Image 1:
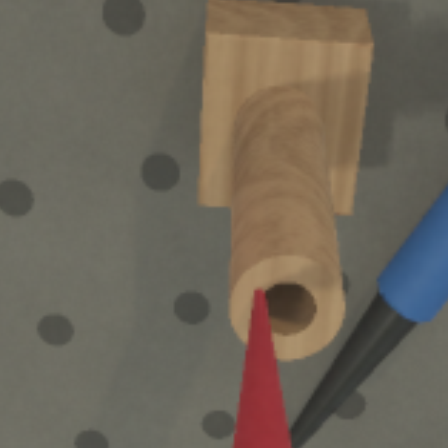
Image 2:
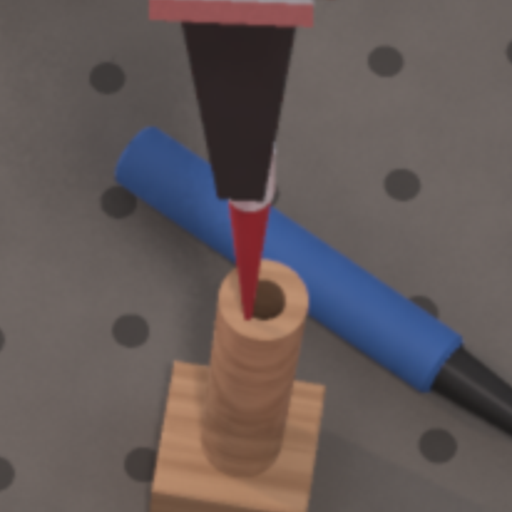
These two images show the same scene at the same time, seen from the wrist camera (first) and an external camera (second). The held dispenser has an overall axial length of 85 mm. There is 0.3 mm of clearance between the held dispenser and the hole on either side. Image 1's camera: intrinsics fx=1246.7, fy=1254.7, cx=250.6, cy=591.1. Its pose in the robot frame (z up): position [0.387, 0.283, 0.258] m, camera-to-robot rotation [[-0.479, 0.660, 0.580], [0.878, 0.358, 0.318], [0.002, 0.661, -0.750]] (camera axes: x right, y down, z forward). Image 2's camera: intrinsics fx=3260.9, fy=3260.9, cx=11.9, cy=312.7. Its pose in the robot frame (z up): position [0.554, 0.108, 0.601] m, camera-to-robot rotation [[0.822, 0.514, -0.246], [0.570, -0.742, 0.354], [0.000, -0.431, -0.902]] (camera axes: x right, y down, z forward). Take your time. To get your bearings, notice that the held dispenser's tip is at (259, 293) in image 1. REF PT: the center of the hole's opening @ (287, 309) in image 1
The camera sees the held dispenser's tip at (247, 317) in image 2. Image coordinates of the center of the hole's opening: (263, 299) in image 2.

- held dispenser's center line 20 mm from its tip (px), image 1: (260, 368)
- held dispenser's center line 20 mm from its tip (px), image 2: (248, 262)
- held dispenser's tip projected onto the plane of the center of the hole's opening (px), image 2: (247, 317)
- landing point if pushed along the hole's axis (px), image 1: (259, 292)
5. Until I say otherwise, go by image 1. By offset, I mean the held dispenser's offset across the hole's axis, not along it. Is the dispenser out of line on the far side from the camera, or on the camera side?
On the camera side, 2.5 mm.
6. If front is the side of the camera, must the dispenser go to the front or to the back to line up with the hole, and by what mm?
To the back, 2.5 mm.
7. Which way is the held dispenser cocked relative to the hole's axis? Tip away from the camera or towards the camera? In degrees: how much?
3° away
